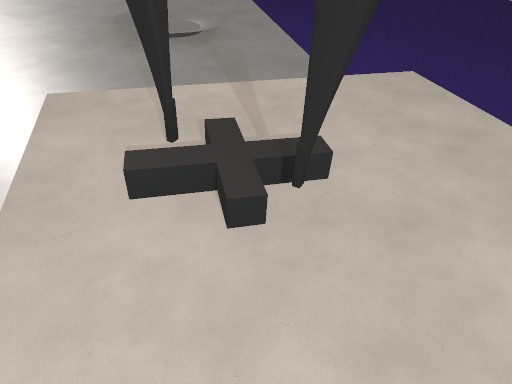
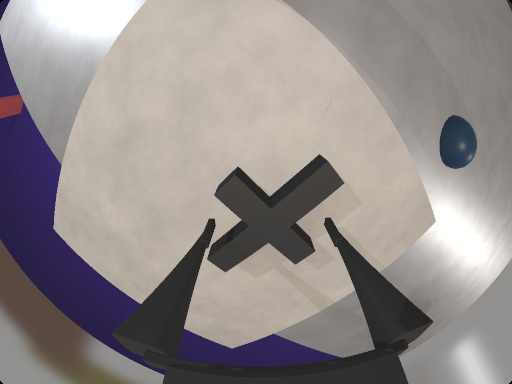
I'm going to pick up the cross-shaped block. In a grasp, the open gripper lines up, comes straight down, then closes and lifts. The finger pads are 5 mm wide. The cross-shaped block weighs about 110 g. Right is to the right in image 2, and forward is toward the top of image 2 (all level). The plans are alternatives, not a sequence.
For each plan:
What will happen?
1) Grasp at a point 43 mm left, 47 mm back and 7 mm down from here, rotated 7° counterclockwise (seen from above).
It slips out as the fingers close.
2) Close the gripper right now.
It's held firmly, and lifts cleanly.
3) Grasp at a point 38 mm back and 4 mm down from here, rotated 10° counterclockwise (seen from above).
A finger hits the cross-shaped block on the way in.
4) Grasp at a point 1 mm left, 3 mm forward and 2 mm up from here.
It's held firmly, and lifts cleanly.
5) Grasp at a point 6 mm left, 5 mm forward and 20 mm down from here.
A finger hits the table on the way in.
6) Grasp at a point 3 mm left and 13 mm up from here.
The fingers miss it, and close on air.
